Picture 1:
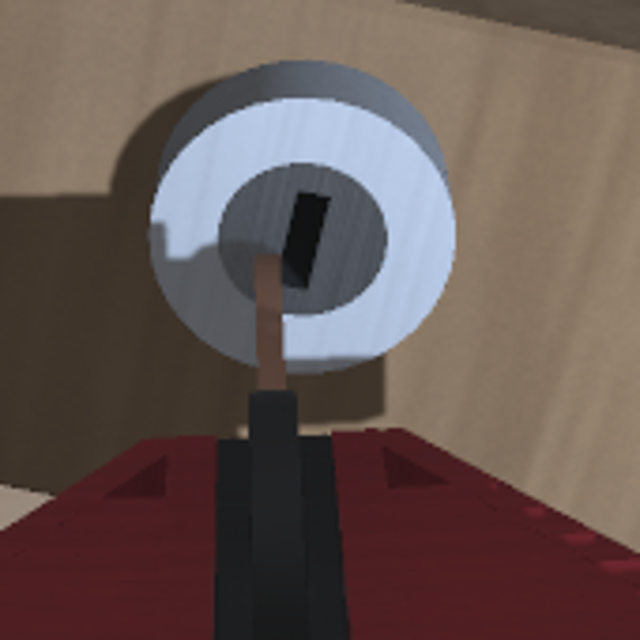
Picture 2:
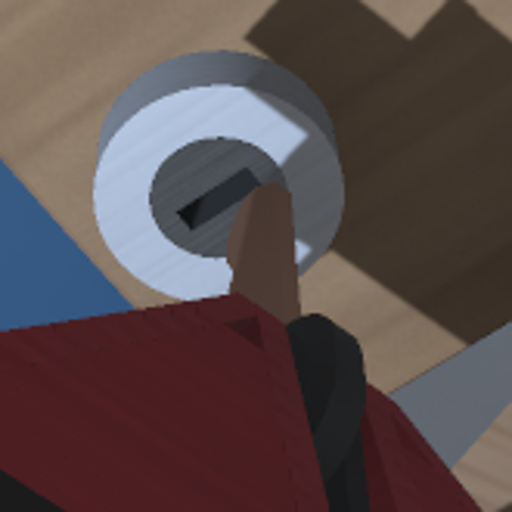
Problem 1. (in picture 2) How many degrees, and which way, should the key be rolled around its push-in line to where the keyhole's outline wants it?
14.2° clockwise.

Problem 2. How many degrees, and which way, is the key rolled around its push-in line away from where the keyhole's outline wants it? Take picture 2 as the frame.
14.2° counterclockwise.

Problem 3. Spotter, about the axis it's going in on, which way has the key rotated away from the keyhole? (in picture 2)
Counterclockwise

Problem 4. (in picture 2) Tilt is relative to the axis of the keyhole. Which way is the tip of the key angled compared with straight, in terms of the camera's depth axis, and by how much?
Away from the camera, 1.7°

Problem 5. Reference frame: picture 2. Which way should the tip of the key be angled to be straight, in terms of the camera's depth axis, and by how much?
Toward the camera, 1.7°

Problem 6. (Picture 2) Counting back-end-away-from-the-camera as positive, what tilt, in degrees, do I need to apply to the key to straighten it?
1.7 degrees

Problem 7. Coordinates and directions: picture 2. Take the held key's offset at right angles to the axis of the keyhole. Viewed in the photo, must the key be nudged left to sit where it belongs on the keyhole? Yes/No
Yes

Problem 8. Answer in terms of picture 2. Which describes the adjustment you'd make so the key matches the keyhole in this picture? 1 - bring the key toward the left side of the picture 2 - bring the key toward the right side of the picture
1

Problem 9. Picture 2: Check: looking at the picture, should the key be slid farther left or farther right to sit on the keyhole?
Farther left
